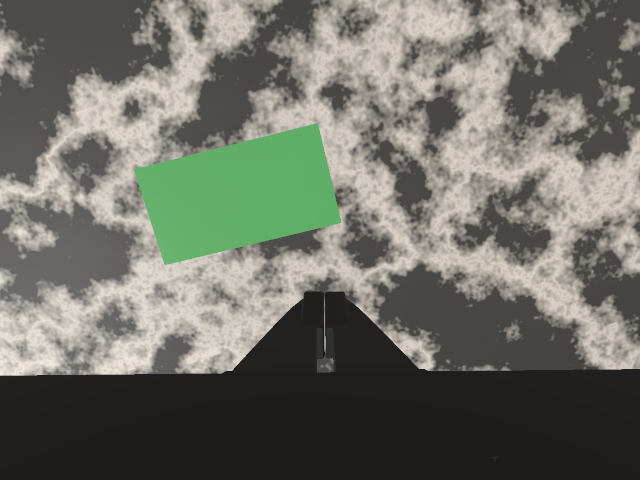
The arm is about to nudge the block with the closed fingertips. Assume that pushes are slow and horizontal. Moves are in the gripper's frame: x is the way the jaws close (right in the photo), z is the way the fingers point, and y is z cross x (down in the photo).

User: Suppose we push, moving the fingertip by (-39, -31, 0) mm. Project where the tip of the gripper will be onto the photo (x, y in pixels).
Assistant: (203, 216)

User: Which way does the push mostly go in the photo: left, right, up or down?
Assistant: left

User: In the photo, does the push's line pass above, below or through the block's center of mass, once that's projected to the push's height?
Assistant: Below it

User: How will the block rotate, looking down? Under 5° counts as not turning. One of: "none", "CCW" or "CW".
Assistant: CW

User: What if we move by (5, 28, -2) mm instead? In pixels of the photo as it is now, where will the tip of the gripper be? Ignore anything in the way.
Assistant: (341, 382)

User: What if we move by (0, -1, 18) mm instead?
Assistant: (324, 285)

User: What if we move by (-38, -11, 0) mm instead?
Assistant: (210, 275)
